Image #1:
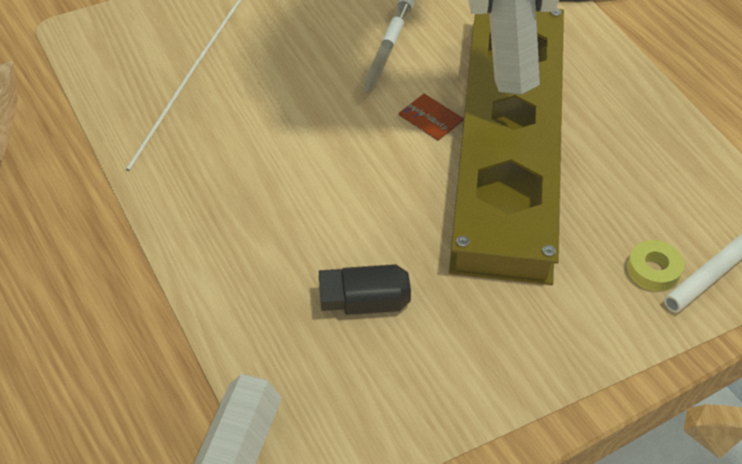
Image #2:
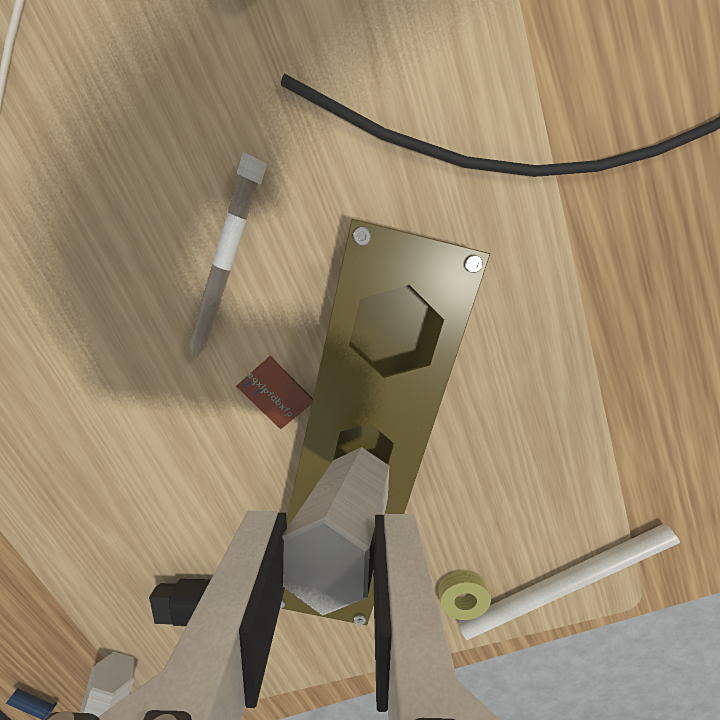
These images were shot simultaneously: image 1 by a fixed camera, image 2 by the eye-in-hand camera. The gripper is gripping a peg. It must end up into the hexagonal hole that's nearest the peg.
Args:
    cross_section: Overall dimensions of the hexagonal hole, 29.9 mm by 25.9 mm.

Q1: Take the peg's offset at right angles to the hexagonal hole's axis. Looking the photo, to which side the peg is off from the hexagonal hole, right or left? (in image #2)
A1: Left

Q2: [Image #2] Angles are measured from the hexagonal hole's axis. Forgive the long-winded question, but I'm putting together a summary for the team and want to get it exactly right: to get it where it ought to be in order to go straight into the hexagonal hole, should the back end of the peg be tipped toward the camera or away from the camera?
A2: Away

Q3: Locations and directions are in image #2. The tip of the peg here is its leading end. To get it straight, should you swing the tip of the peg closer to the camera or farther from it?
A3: closer

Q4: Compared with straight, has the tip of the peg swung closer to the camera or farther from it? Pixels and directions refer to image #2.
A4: farther

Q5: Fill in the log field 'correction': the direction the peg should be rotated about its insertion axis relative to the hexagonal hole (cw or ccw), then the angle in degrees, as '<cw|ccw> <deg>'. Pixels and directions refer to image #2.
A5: cw 12

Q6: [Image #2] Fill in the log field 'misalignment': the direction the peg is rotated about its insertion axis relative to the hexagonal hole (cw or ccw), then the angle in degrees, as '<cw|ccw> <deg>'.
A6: ccw 12

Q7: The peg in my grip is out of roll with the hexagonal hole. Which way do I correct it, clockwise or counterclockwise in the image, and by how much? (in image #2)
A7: Clockwise, by 12°.

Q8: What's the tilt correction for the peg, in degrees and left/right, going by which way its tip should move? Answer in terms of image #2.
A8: 8° left

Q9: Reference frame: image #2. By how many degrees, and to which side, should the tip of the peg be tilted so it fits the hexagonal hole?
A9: 8° to the left

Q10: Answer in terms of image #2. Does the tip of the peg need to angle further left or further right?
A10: Further left
